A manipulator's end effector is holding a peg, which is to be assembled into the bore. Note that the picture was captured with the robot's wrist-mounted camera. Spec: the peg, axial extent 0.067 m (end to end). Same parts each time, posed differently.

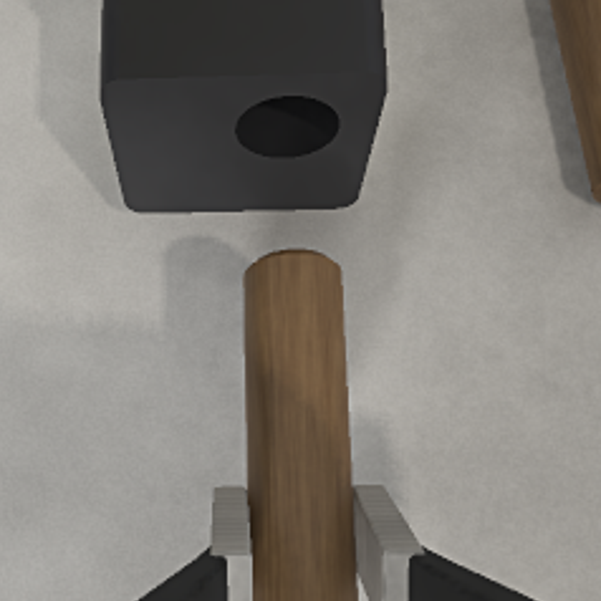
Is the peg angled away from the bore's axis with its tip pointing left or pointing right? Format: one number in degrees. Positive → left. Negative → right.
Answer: 0

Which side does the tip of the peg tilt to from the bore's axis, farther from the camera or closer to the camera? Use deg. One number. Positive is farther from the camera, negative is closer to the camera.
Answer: 0

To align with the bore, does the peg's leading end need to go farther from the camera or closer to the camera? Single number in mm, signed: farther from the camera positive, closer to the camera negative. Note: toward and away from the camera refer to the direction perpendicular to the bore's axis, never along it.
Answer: 0.0

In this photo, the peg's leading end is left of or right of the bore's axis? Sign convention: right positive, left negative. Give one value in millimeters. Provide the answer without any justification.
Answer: 0.0

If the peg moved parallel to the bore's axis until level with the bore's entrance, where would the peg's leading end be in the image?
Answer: (287, 128)

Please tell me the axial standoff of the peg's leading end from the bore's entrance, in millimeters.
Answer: 28.7

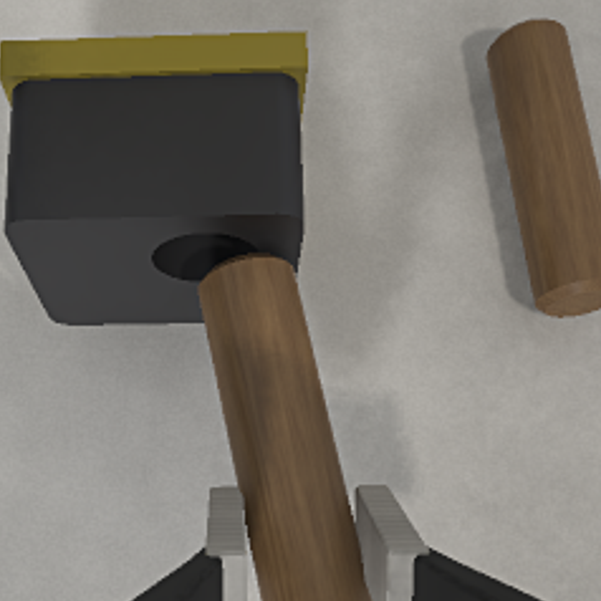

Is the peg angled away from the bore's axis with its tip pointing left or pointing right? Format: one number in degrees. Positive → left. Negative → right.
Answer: 10

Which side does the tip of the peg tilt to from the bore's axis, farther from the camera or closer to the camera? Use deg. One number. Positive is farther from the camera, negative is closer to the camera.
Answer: 1

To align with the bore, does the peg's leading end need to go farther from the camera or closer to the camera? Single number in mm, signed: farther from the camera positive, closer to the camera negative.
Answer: -1.0

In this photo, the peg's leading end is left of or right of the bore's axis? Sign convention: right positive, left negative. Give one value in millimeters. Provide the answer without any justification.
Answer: 7.0

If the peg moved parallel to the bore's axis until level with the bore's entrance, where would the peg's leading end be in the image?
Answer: (243, 260)

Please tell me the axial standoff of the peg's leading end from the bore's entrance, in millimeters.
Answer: 2.5

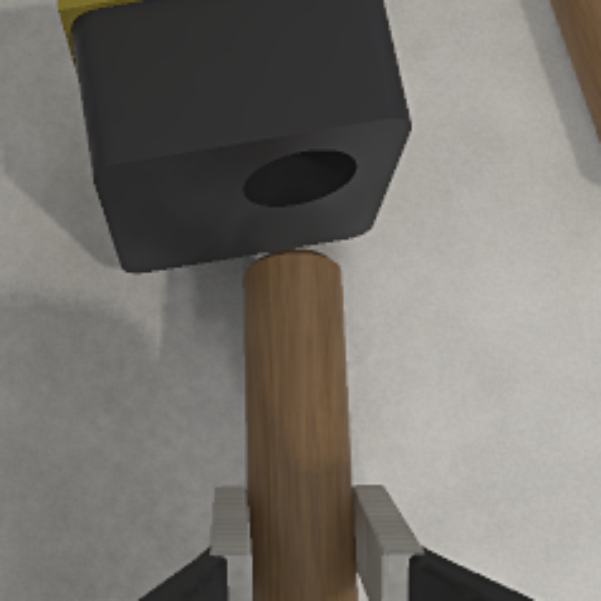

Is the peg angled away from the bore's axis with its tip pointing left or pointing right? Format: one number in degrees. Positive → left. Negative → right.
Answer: -8

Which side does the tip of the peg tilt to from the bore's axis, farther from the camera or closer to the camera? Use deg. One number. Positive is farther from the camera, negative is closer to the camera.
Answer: 6

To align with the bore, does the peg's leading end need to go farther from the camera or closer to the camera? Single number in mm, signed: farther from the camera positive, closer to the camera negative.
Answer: -10.0

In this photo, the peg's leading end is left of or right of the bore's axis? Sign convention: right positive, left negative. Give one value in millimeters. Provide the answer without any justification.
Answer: -4.2

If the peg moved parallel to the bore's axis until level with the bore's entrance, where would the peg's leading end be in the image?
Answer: (280, 209)

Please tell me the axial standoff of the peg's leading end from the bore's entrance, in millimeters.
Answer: 11.4

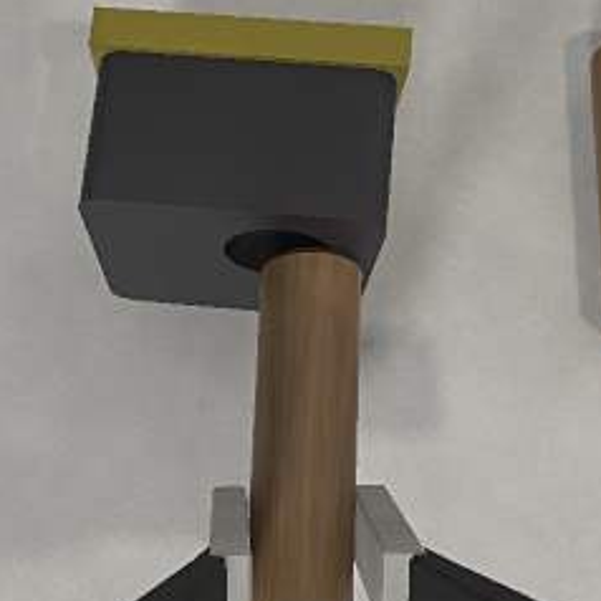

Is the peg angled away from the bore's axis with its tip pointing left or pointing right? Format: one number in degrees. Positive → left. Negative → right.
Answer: 3

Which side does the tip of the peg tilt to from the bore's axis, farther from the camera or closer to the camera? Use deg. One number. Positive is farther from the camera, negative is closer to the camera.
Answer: 2

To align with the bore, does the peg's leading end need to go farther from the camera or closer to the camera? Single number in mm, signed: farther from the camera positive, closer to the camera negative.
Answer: -2.5

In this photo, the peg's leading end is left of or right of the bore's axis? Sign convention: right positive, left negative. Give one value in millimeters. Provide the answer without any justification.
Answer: 6.0

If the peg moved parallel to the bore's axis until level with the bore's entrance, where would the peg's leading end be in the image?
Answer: (311, 262)

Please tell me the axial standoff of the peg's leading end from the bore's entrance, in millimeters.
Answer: 0.5

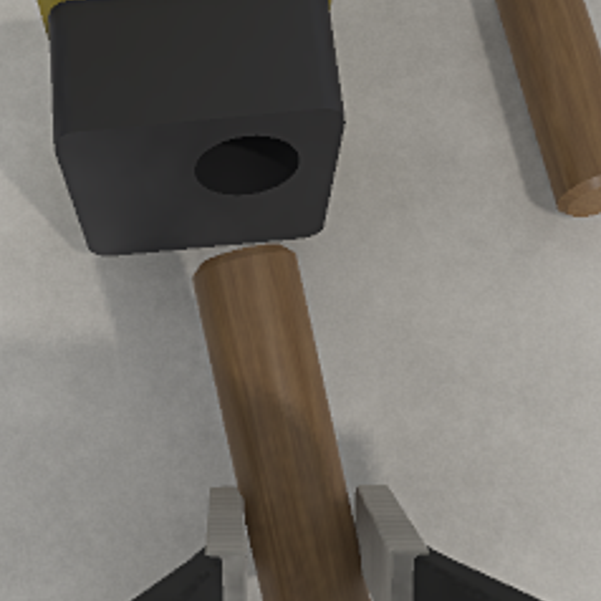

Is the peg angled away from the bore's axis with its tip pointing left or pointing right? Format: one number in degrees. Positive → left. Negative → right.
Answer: 6

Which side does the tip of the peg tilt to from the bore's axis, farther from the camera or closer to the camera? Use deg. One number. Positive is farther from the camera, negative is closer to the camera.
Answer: -17

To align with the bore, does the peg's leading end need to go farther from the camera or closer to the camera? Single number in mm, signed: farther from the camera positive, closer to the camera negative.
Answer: 12.5

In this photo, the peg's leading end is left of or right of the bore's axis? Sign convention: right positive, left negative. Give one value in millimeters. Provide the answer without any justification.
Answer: -2.6

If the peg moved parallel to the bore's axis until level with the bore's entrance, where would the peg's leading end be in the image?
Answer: (228, 129)

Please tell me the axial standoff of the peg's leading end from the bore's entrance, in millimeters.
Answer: 24.3

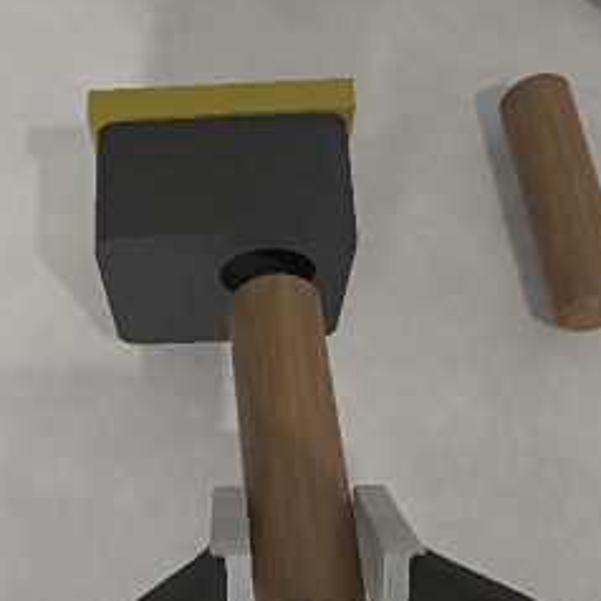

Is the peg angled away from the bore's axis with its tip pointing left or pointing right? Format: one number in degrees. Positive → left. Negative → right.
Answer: 3

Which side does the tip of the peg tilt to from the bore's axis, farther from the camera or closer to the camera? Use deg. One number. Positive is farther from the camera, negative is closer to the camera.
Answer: 10

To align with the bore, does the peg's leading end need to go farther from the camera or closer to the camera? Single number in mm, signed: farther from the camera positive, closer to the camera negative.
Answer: 7.0

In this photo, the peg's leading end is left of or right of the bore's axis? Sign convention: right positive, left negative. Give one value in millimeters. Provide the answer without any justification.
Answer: 0.8

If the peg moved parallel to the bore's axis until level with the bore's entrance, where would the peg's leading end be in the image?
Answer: (270, 256)

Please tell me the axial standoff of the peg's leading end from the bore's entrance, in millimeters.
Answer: 9.3

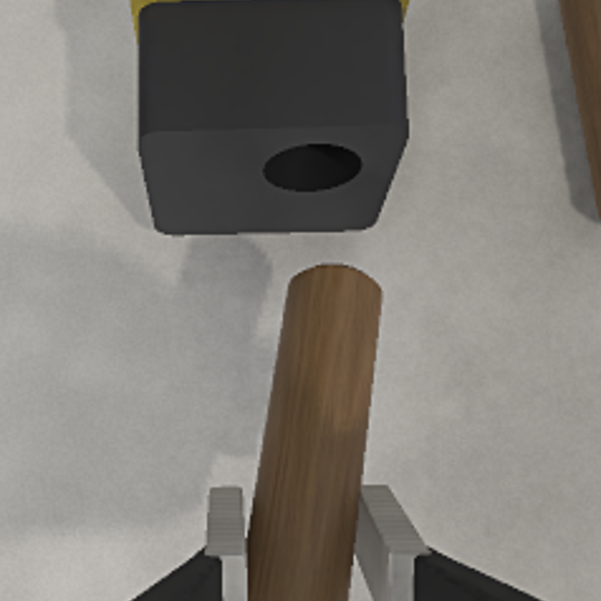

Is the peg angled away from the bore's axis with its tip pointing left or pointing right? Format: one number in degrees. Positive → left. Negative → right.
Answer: -8

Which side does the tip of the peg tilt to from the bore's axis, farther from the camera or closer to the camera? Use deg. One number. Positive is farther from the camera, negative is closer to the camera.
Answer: 14

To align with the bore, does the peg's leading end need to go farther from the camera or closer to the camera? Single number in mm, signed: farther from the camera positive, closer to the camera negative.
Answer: 5.3

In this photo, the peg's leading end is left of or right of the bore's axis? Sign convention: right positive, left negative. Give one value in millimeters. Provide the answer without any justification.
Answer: 3.7

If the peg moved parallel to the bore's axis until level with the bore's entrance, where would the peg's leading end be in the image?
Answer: (330, 154)

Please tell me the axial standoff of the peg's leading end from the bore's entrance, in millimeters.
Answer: 27.1

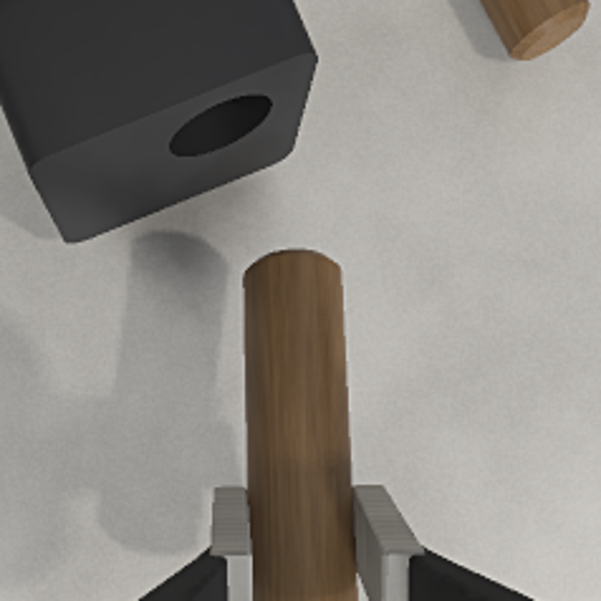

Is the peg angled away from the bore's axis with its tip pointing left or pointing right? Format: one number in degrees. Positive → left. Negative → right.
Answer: -19

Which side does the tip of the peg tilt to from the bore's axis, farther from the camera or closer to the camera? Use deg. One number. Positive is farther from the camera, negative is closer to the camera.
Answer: 16

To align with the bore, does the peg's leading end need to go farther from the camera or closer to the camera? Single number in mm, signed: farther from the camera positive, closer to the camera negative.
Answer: -5.6

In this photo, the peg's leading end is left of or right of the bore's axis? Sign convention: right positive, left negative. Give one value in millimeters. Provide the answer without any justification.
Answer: 2.0

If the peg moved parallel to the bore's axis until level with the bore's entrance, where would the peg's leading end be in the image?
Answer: (235, 132)

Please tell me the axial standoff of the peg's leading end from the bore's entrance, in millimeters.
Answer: 27.1
